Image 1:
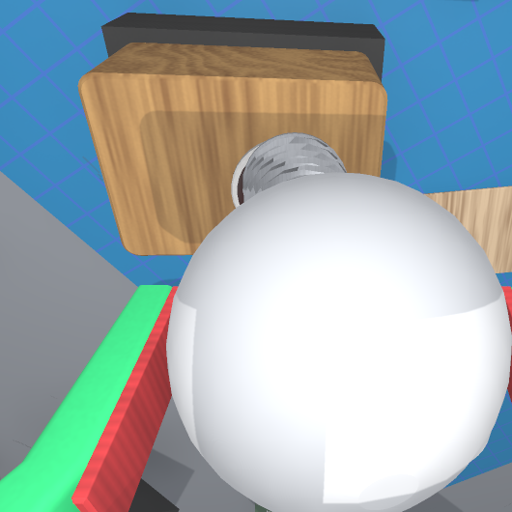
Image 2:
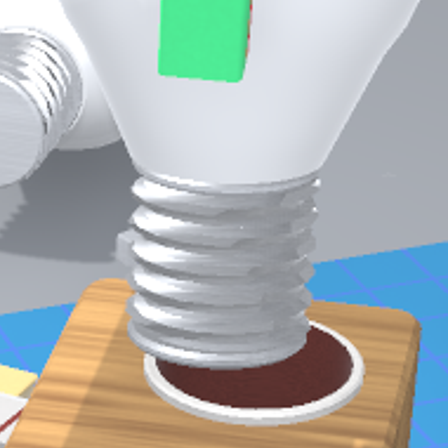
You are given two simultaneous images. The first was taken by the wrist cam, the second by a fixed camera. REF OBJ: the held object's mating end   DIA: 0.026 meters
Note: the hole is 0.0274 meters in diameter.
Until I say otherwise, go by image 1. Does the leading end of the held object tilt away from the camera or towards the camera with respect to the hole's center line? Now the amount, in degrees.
1.2° away

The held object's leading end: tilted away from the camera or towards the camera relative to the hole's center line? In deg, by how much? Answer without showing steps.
1.2° away

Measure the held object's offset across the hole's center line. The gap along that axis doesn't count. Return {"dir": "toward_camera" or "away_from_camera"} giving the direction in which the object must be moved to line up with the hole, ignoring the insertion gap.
{"dir": "away_from_camera"}

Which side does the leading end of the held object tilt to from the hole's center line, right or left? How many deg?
7.7° left

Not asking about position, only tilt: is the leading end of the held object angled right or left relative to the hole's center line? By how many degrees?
7.7° left

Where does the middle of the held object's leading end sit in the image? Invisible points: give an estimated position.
(293, 179)

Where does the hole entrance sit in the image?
(290, 194)

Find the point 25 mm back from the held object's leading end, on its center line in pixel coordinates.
(309, 230)

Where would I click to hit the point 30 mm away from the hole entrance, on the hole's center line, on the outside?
(288, 262)

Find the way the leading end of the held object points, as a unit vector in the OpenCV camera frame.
[-0.24, -0.56, 0.79]

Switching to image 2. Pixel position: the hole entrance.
(254, 360)

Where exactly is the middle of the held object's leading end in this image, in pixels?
(216, 338)

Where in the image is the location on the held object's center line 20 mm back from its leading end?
(224, 199)

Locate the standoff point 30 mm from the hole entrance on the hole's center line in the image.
(266, 159)

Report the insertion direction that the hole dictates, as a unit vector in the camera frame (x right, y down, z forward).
[0.01, 0.81, 0.58]

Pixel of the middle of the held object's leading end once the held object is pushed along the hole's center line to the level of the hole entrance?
(215, 352)

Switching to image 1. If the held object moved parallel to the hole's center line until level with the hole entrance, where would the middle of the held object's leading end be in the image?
(293, 175)

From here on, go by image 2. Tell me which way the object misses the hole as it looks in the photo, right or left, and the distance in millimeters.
Left, 5.4 millimeters
